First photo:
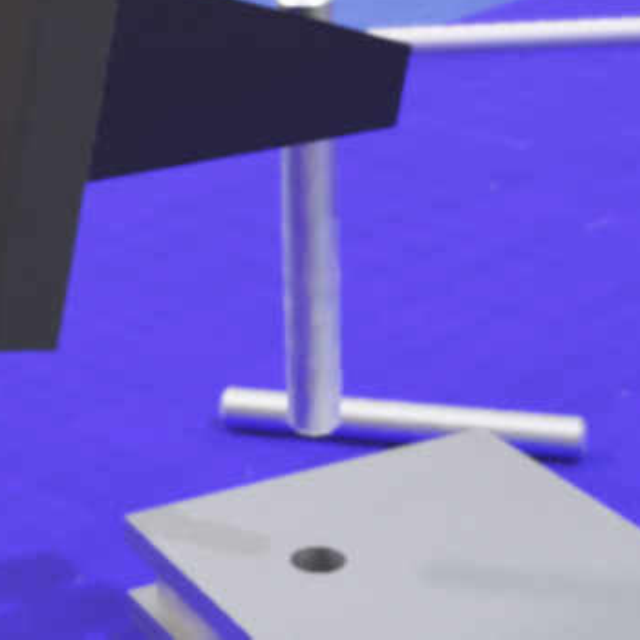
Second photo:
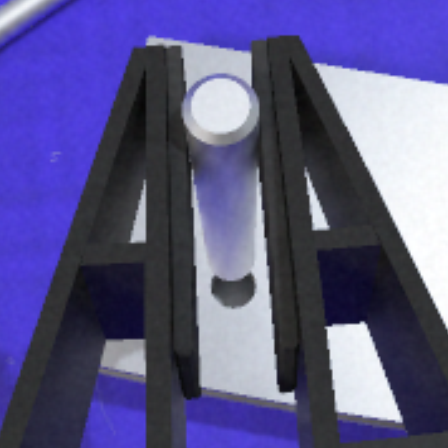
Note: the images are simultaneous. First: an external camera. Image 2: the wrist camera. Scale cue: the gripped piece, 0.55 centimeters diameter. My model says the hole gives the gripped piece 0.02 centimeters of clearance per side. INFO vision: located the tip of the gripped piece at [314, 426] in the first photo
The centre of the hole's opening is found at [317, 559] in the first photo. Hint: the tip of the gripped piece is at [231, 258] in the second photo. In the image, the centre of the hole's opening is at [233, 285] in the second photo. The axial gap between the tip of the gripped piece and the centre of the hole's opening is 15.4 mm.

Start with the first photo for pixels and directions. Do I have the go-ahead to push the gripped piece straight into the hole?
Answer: Yes. It's lined up and straight, so slide it straight in.
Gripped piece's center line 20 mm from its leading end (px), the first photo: [310, 244]
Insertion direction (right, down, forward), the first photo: [0.08, 0.95, 0.30]
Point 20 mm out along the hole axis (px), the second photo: [231, 249]
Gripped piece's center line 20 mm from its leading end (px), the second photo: [227, 210]
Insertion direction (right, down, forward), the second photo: [0.07, 0.41, 0.91]
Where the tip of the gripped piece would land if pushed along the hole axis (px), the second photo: [232, 285]
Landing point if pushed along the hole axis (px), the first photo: [317, 559]

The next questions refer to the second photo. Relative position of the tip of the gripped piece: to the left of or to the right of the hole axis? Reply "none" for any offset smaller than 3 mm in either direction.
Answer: none
